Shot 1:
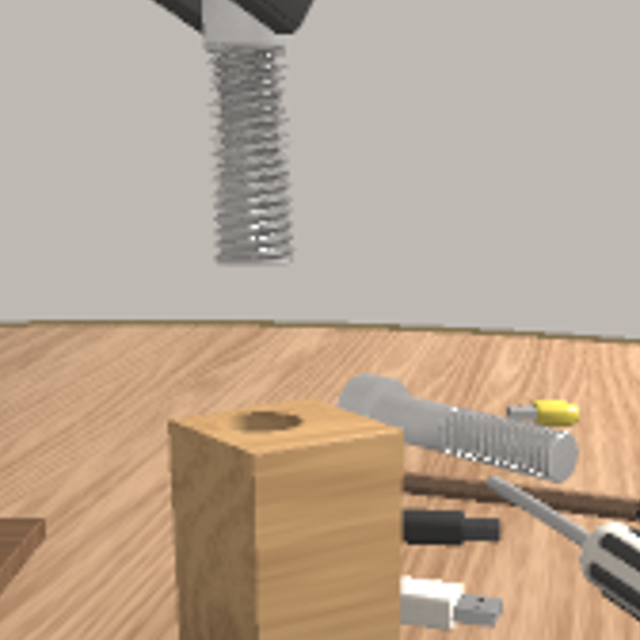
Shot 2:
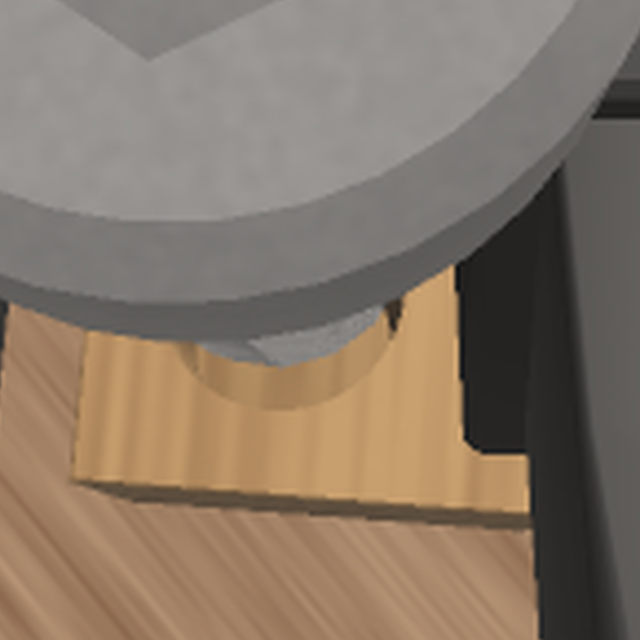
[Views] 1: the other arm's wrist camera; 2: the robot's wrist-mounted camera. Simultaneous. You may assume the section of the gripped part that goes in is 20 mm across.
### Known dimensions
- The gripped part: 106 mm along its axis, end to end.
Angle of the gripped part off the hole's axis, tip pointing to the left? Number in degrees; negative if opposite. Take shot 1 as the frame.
0

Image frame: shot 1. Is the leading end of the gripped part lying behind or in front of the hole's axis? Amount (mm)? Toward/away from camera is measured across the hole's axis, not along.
In front, 1 mm
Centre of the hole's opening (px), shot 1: (260, 421)
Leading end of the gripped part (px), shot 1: (254, 262)
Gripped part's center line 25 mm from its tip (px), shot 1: (250, 160)
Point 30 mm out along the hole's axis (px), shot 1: (256, 304)
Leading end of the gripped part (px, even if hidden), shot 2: (272, 224)
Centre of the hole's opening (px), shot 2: (280, 282)
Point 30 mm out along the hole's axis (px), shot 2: (270, 237)
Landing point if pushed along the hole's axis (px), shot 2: (284, 287)
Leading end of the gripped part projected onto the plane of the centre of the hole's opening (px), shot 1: (260, 422)
